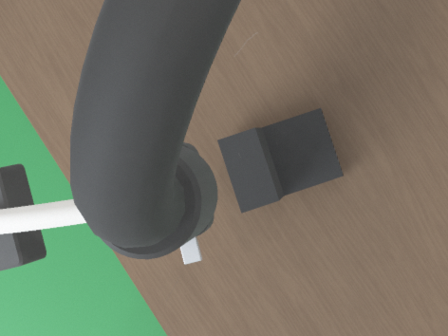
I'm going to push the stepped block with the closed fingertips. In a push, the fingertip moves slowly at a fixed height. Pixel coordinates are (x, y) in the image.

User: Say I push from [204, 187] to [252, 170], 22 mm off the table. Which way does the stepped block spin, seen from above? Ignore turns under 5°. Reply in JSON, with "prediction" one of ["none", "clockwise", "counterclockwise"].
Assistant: {"prediction": "none"}
